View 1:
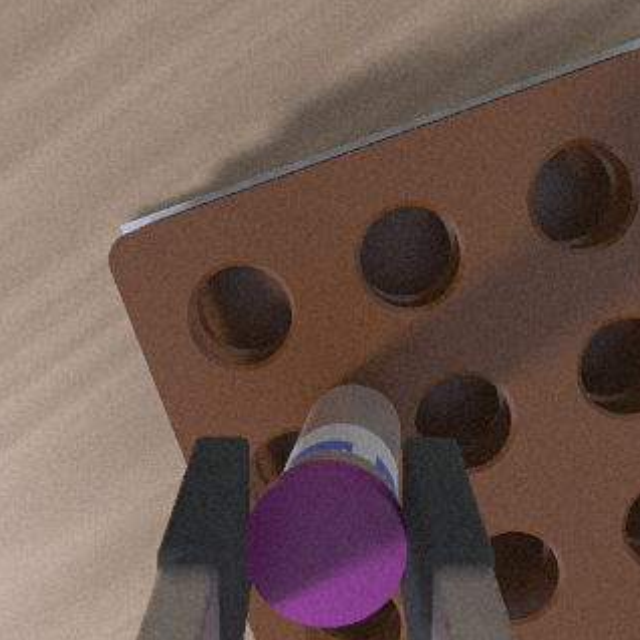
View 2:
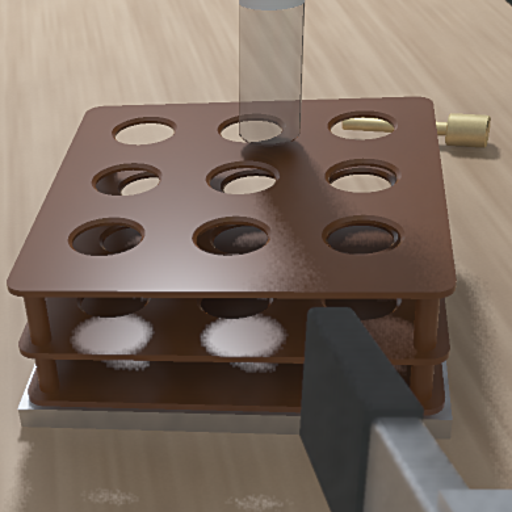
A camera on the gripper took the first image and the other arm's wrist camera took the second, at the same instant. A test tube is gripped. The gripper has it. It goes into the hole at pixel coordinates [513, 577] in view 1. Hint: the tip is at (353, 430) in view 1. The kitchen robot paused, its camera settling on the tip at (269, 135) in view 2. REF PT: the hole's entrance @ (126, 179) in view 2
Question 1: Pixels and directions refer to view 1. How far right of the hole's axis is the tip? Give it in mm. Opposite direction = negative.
-19.5

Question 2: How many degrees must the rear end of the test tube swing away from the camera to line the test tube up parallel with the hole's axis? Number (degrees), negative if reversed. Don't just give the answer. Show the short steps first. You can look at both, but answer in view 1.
Tip at (353, 430)
50 mm back along its center line: (335, 505)
If it were straight, that would be at (360, 509)
The difference has a component of 11.2 px towards the camera
At about 7.13 px/mm, that's 11.2 / 7.13 = 1.6 mm
Its rear end leans asin(1.6 / 50) = 2° that way, so its tip points away from the camera
So: +2

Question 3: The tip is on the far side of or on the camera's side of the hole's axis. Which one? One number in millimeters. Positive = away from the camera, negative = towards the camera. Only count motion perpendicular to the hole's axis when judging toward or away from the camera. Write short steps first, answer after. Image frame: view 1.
View 1: tip at (353, 430), hole at (513, 577)
View 2: tip at (269, 135), hole at (126, 179)
Let g be the gap along the axis, d the offset away from view 1's camera, and s the offset to the right in view 1
s ≈ -19.5 mm
In view 1 it looks -34.0 mm out along the axis: 0.35 g + 0.93 d + 0.11 s = -34.0
In view 2 it looks 7.0 mm out along the axis: 0.9 g + 0.11 d - 0.42 s = 7.0
Solving: g = 3.0 mm, d = -35.4 mm
So: -35.4

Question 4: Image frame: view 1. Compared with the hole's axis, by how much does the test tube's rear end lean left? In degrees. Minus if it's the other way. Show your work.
Tip at (353, 430)
50 mm back along its center line: (335, 505)
If it were straight, that would be at (360, 509)
The difference has a component of 23.0 px left
At about 7.39 px/mm, that's 23.0 / 7.39 = 3.1 mm
Its rear end leans asin(3.1 / 50) = 4° that way, so its tip points right
So: +4
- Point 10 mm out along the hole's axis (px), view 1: (521, 596)
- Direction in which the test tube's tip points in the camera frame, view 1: [0.06, -0.28, 0.96]
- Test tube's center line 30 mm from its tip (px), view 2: (271, 21)
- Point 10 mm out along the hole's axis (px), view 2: (123, 143)
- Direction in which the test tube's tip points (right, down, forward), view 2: [0.06, 0.83, 0.56]
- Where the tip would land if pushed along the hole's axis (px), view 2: (269, 145)
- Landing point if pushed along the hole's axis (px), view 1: (353, 426)

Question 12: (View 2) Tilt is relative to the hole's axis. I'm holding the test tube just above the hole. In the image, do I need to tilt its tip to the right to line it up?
Yes

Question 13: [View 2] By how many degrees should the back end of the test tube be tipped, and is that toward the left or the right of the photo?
2°, toward the left.

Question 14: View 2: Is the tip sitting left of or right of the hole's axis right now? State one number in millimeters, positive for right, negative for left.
+38.1

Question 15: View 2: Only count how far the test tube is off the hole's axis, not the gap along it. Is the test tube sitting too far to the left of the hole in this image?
No
